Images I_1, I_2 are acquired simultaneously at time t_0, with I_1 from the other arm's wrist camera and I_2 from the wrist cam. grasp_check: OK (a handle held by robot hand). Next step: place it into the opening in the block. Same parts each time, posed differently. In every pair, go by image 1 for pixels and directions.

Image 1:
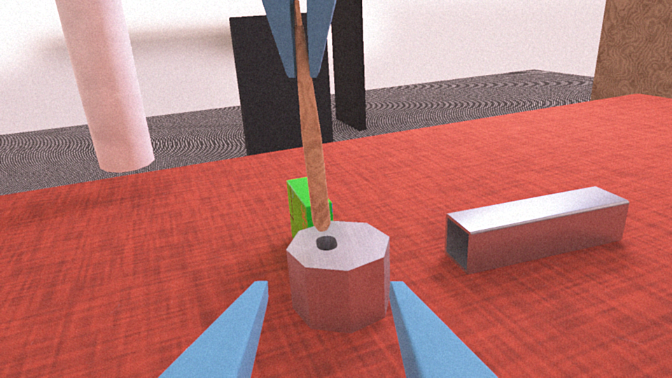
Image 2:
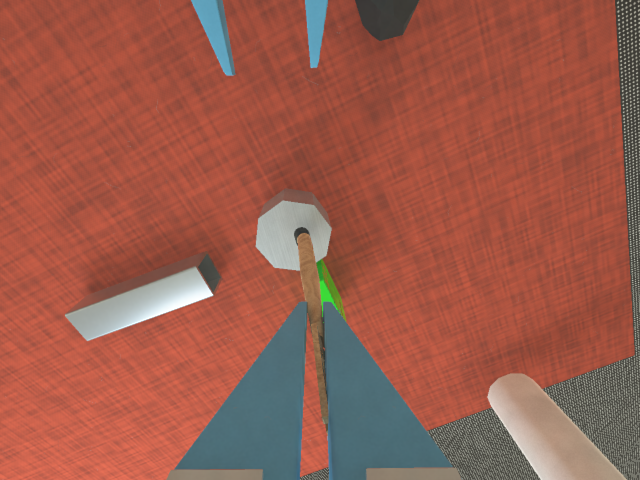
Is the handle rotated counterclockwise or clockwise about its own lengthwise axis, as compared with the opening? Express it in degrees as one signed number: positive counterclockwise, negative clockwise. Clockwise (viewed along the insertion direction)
0
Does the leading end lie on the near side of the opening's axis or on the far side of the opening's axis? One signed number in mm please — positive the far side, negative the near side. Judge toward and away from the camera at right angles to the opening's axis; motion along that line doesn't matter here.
-1.6
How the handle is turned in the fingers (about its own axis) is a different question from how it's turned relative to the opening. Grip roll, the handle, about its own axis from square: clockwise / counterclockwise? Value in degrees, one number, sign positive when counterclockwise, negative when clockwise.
+13
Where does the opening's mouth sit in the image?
[326, 242]
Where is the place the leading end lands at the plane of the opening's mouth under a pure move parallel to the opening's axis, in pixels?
[323, 244]
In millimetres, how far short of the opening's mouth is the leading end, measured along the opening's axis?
10.2 mm

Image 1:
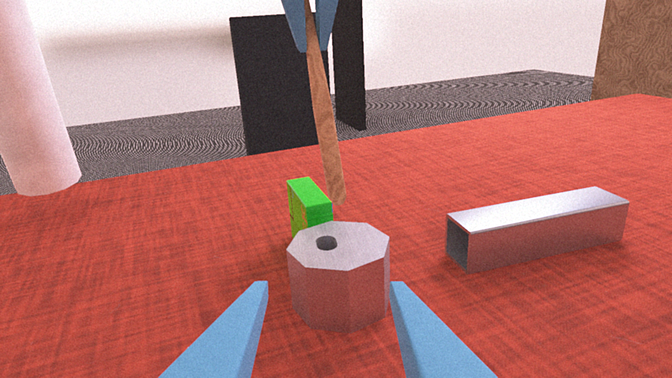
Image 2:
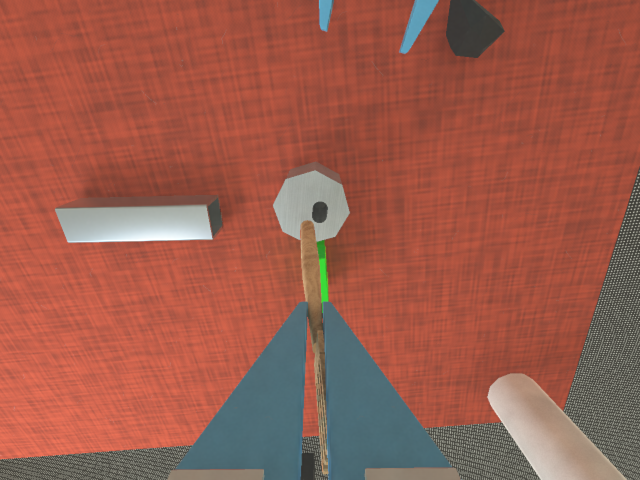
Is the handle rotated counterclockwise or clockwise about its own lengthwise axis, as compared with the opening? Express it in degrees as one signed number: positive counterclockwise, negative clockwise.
+2
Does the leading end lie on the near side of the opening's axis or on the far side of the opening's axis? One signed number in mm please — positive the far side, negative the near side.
+5.6
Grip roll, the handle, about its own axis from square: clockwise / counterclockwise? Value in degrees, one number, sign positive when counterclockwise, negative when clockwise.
-4
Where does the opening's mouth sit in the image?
[326, 242]
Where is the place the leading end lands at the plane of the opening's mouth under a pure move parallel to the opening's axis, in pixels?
[340, 237]
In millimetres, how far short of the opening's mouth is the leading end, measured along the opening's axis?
21.1 mm

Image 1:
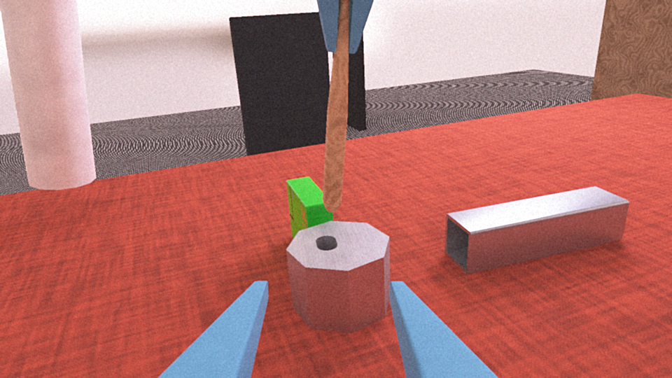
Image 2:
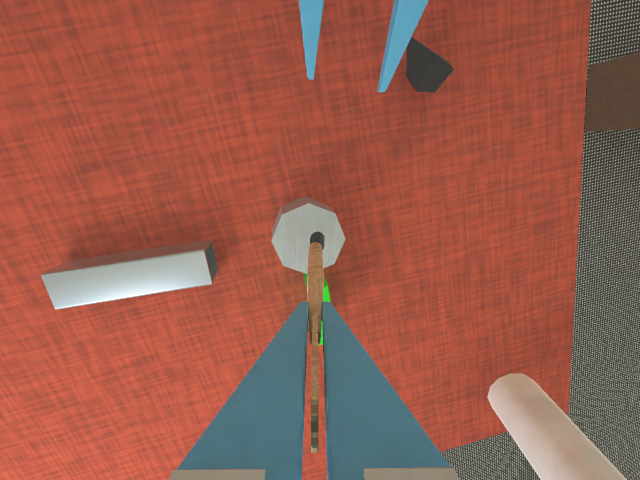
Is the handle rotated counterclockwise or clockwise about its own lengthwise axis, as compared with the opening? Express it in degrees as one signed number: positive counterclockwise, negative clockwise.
0
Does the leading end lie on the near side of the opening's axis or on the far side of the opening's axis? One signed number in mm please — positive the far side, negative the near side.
+0.6
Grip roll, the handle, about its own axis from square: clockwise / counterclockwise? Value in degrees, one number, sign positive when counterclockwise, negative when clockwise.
0
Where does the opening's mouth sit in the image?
[326, 242]
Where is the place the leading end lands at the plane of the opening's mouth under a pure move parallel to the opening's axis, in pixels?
[333, 241]
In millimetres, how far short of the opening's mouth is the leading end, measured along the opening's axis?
20.0 mm

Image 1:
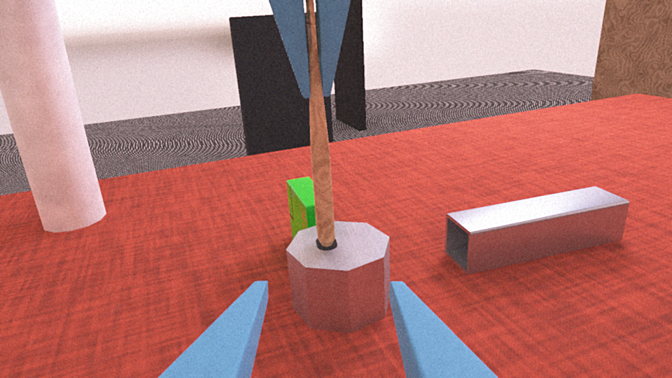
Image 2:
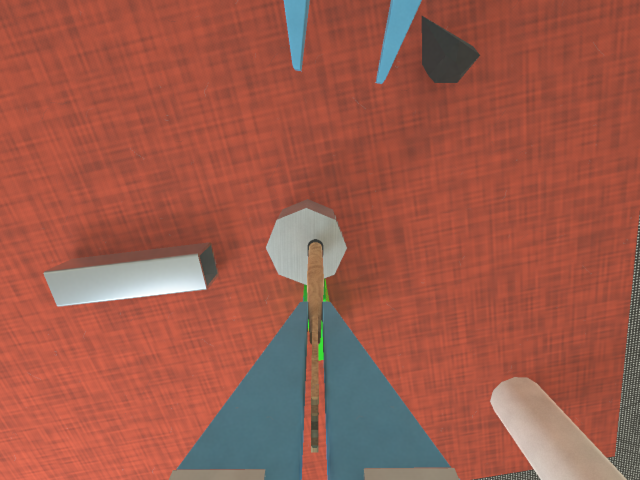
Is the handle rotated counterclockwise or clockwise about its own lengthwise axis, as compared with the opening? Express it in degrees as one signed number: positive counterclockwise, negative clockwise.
0
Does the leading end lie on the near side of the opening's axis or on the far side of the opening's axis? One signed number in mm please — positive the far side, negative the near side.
0.0
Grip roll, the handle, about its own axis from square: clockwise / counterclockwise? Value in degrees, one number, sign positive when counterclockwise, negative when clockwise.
0
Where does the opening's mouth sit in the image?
[326, 242]
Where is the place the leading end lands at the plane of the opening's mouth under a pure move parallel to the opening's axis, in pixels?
[326, 242]
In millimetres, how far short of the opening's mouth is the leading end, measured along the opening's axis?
0.2 mm
